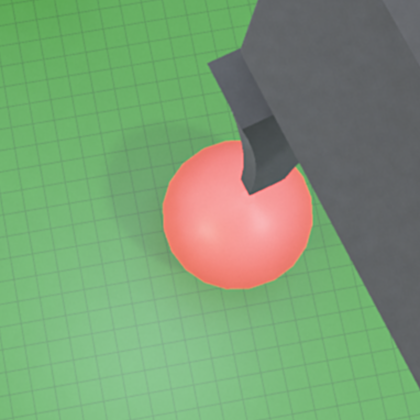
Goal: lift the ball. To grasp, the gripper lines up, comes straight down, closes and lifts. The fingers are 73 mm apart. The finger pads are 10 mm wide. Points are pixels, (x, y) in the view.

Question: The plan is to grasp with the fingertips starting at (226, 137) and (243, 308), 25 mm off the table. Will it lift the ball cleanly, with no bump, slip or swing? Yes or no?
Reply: Yes
